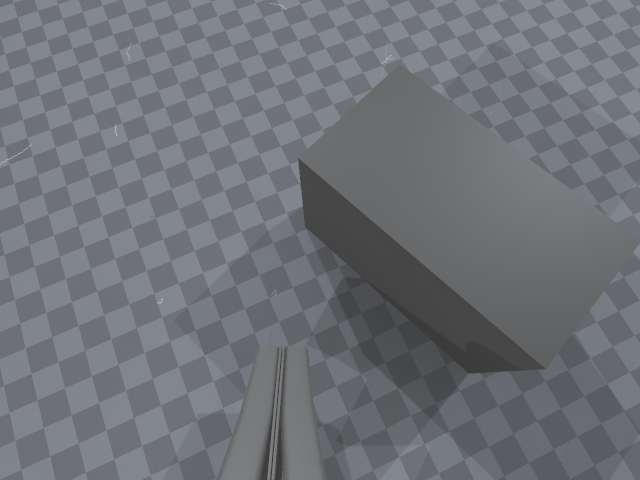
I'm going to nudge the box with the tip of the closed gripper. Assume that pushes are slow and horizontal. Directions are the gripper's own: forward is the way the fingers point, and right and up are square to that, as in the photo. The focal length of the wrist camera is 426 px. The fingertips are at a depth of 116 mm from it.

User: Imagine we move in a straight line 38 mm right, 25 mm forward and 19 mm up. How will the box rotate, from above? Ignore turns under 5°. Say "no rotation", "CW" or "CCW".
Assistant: no rotation
